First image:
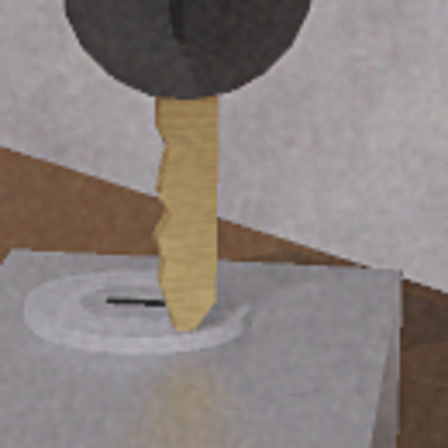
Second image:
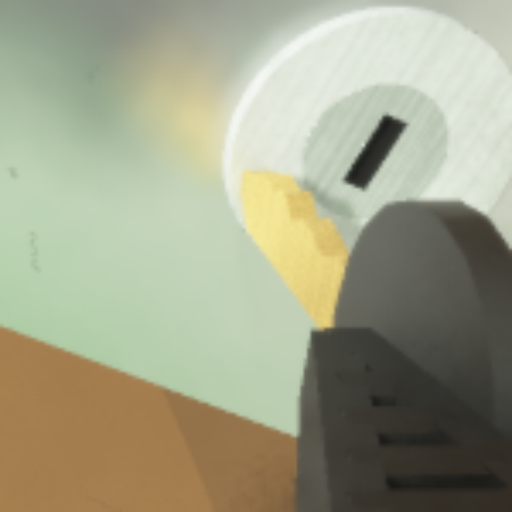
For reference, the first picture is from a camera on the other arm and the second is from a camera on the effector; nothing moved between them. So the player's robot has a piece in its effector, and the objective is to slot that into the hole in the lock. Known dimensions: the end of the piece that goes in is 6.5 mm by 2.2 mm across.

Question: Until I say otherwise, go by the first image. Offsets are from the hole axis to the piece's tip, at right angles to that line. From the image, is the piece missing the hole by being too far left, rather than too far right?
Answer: No
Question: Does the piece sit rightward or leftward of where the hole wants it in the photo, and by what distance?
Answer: Rightward, 5.0 mm
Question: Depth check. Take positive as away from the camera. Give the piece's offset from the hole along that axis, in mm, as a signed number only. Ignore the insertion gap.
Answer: -9.1
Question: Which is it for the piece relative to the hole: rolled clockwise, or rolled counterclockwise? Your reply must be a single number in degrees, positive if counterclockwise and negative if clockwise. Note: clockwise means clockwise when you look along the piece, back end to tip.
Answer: 23.2
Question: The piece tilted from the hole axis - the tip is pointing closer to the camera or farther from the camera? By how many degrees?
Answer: 0.0°
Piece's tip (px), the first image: (182, 327)
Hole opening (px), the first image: (136, 302)
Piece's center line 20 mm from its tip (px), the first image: (186, 145)
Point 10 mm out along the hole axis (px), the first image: (138, 214)
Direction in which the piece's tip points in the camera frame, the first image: [-0.01, 0.98, 0.21]
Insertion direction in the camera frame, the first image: [-0.01, 0.98, 0.21]
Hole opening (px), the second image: (374, 152)
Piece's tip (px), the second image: (254, 180)
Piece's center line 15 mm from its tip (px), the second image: (310, 252)
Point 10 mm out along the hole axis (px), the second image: (418, 197)
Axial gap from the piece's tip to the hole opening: 0.2 mm
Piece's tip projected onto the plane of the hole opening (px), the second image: (253, 179)
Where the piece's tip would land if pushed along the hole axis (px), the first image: (182, 328)
